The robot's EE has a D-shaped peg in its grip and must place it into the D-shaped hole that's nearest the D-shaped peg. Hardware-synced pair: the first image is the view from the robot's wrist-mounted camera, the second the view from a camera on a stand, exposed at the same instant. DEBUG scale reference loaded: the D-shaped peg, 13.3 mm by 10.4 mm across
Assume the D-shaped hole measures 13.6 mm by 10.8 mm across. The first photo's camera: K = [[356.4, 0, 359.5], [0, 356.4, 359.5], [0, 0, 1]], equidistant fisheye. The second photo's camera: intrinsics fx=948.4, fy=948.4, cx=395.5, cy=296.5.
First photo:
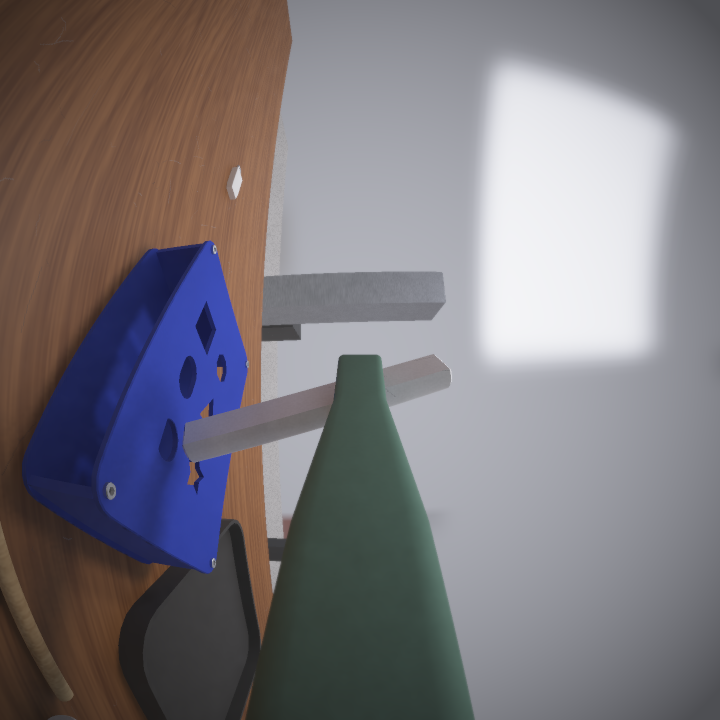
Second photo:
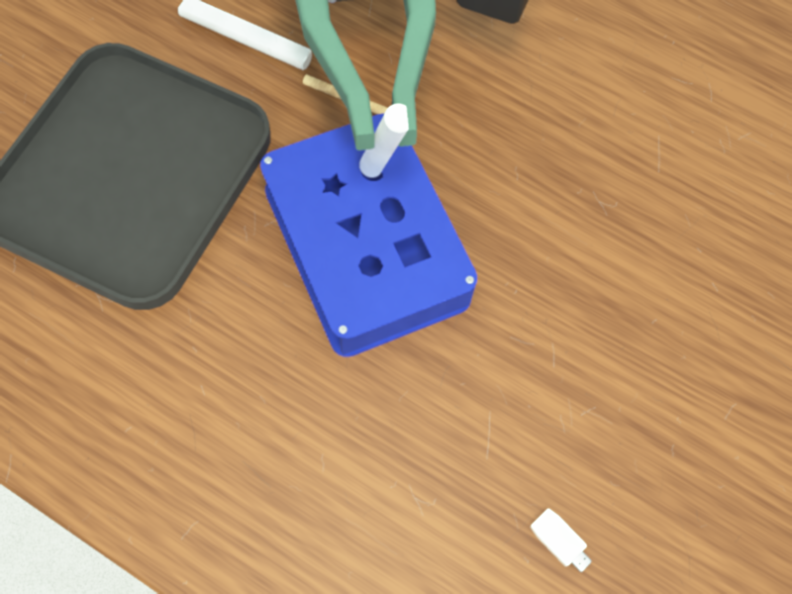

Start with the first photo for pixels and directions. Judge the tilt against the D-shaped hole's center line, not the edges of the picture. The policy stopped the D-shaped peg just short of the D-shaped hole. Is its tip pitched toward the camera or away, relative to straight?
Its tip is pitched toward the camera.

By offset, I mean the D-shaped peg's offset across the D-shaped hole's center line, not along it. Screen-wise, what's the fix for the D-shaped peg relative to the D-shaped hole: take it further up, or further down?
Take it further up on the screen.

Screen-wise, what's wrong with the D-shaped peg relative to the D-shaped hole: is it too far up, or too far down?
It's too far down on the screen.

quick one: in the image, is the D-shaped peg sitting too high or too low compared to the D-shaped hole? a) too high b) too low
b

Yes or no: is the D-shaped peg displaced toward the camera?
No

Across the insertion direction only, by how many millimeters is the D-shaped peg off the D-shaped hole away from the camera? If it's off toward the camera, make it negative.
+1 mm

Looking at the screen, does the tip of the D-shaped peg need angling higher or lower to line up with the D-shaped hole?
Higher

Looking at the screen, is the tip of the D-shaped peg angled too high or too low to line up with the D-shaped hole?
Too low
